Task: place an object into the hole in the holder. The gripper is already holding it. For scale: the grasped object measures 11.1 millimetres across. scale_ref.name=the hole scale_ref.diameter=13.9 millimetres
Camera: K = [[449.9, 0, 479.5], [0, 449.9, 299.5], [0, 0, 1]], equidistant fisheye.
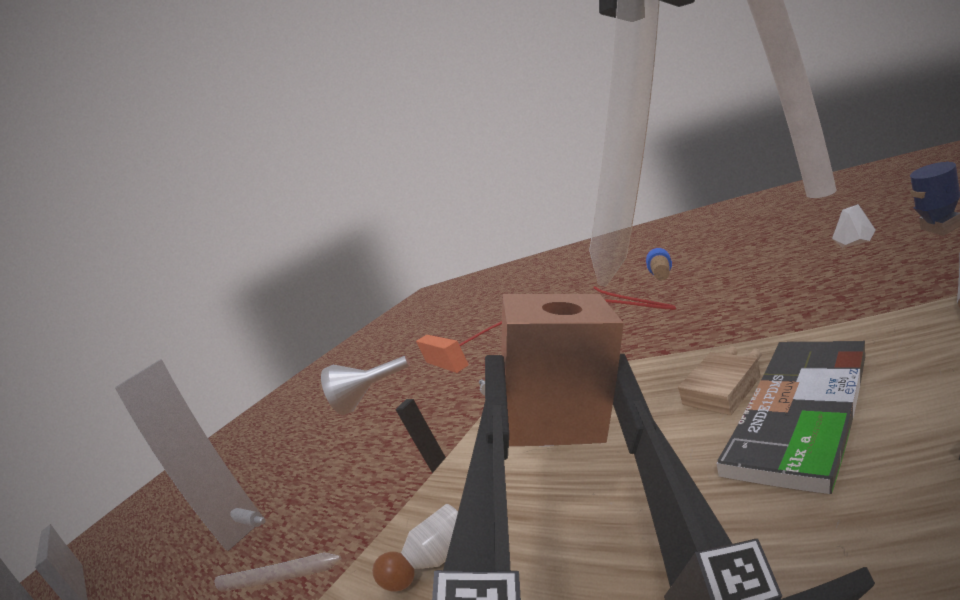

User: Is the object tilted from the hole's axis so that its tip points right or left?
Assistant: Left

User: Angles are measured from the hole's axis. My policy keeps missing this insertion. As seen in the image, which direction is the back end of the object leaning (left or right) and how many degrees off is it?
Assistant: Right, 5 degrees

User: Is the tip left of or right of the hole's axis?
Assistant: Right

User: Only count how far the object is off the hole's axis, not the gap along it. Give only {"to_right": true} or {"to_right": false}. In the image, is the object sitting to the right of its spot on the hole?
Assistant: {"to_right": true}

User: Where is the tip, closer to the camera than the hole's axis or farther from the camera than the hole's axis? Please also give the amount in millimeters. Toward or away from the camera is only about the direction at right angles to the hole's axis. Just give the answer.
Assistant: Closer, 15 mm

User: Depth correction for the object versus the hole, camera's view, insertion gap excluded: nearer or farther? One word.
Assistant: farther

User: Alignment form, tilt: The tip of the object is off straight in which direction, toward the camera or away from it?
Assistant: The tip is off straight by 8° away from the camera.

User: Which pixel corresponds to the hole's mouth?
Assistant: [562, 308]

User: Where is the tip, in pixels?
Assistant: [602, 284]

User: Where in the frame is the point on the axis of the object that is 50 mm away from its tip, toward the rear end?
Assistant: [628, 113]

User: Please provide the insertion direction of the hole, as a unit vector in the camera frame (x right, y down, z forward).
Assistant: [0.00, 0.95, 0.31]

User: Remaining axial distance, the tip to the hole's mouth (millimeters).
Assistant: 14 mm

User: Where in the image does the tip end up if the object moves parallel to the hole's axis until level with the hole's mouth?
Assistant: [598, 327]

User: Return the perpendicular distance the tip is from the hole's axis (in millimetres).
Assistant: 20 mm
